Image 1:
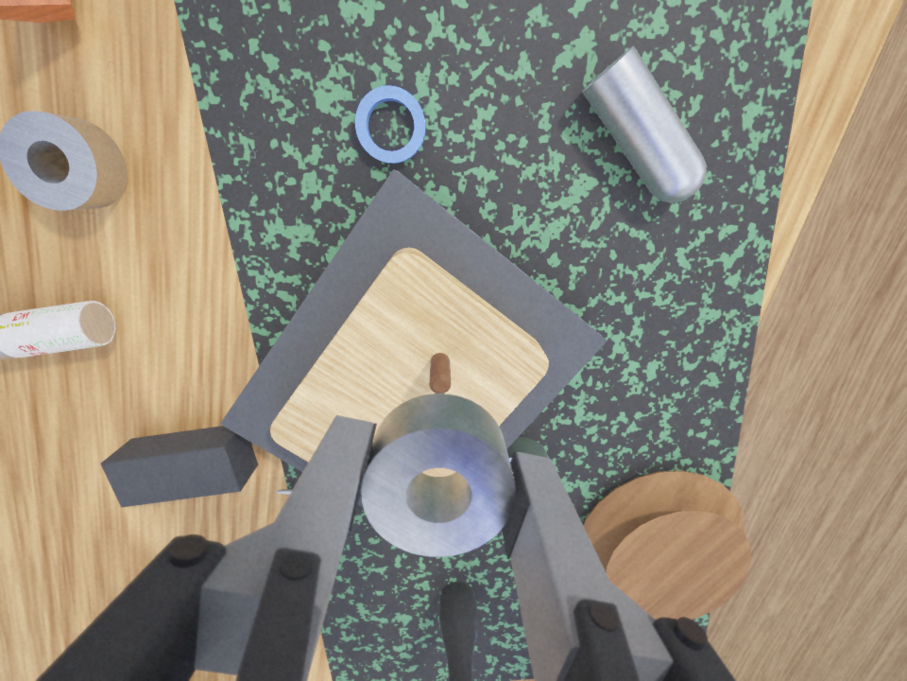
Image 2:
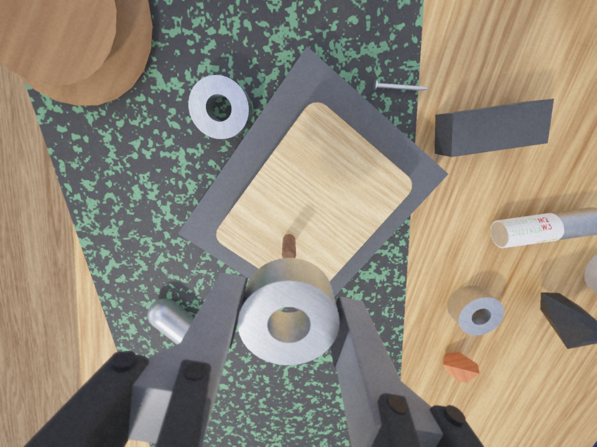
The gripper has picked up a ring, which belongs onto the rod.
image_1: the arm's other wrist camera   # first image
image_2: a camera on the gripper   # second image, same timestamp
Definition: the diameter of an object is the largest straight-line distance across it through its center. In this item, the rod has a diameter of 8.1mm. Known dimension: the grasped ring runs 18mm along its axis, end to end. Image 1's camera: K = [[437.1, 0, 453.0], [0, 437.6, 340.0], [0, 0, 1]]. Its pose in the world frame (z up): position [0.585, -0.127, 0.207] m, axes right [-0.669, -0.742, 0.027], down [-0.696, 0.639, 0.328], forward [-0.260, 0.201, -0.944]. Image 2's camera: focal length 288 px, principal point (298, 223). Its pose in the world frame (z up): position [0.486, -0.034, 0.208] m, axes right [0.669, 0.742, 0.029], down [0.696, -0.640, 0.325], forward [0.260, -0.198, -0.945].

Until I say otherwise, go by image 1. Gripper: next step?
It's lined up and straight, so push it straight on.

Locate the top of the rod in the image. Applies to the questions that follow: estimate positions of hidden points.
(440, 385)

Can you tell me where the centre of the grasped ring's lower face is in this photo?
(439, 452)

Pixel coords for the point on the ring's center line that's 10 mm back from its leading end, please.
(439, 475)

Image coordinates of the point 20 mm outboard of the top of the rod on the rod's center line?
(440, 412)

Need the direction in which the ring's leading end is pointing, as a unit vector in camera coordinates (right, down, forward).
[-0.03, -0.33, 0.94]

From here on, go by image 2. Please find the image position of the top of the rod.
(288, 255)

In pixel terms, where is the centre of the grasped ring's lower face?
(289, 296)

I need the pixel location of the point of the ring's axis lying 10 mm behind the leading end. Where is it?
(289, 311)

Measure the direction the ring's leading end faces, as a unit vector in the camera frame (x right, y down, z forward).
[-0.03, -0.33, 0.94]

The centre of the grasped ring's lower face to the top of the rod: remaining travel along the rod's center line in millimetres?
41 mm

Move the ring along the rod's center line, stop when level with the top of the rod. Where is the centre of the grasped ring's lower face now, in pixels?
(289, 254)

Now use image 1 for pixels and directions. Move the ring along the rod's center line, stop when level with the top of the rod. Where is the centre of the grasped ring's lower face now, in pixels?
(439, 387)
